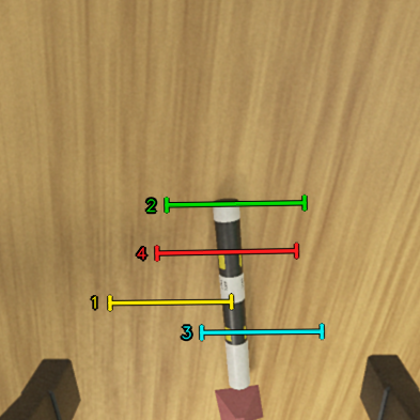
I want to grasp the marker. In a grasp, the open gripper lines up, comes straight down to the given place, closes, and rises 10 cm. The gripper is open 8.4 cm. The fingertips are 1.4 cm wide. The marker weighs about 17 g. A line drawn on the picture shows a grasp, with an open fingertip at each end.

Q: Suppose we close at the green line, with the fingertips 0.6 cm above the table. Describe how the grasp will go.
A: It's held firmly, and lifts cleanly.
